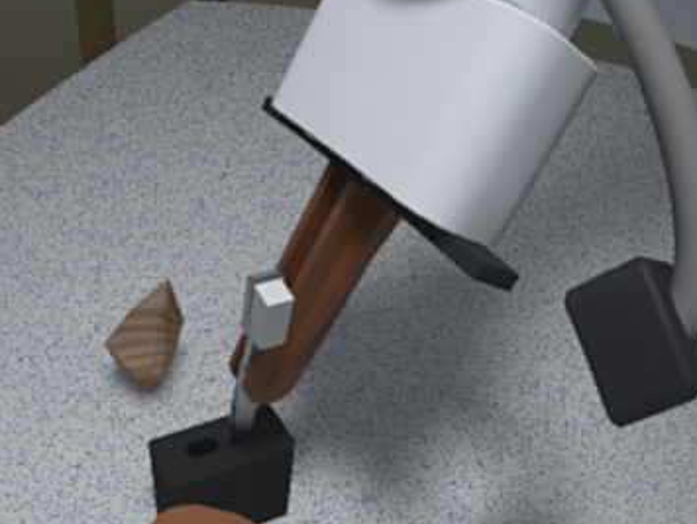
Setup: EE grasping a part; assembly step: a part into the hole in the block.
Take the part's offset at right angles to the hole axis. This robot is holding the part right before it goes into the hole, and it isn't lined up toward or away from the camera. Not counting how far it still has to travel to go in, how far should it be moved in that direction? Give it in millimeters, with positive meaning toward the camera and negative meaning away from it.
+3.3 mm
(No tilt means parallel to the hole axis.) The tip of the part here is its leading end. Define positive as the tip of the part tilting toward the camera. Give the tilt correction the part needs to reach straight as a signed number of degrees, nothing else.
9
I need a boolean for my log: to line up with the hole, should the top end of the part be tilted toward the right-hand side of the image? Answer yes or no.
no
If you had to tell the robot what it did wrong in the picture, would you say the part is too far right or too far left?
I'd say it's too far right.
